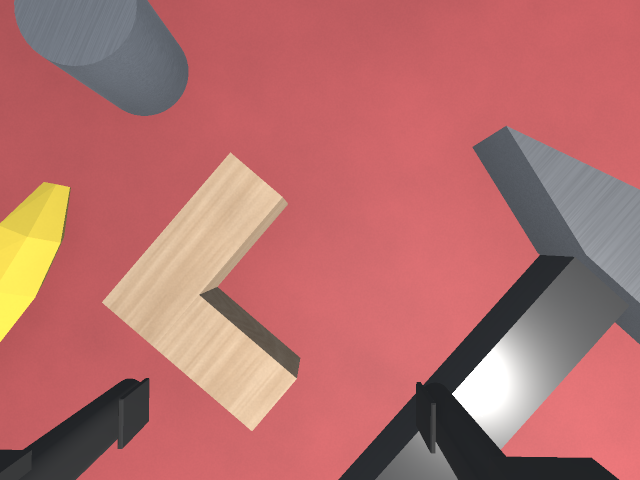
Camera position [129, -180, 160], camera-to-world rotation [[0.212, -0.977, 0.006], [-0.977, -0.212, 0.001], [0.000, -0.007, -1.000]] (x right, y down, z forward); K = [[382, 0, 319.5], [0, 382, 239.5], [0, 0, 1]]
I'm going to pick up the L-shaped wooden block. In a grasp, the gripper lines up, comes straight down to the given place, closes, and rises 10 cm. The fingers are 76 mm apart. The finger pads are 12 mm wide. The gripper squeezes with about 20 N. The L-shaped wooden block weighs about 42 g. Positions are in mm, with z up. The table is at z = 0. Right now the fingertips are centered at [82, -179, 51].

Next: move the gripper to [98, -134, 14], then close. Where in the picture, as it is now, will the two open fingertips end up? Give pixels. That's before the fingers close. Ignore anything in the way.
[87, 294] and [286, 297]

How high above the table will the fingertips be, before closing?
14 mm

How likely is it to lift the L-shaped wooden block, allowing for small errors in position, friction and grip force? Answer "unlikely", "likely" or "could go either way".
likely

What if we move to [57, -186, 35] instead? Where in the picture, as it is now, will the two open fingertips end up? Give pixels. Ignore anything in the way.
[174, 457] and [406, 461]

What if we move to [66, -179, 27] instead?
[171, 414] and [388, 417]

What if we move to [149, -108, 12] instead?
[52, 149] and [247, 152]

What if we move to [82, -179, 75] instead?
[101, 443] and [442, 448]

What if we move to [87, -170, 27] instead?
[159, 350] and [377, 353]

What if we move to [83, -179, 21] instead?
[186, 364] and [395, 366]
